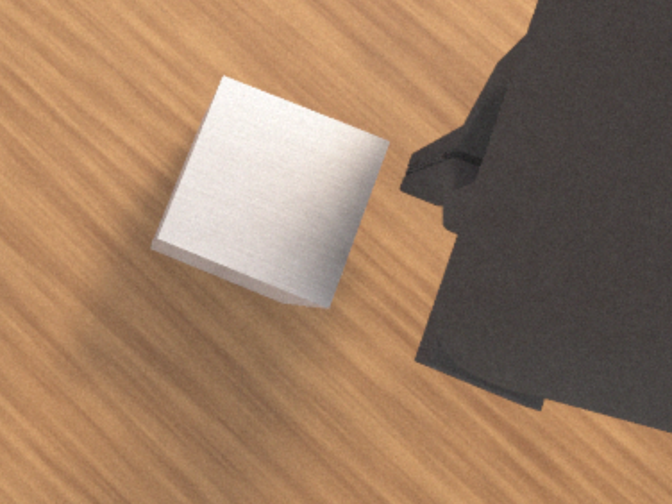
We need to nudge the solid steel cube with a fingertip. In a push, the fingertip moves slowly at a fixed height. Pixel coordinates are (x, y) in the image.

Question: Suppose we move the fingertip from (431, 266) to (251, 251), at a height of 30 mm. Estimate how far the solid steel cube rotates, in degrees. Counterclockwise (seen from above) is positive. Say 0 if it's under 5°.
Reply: -24
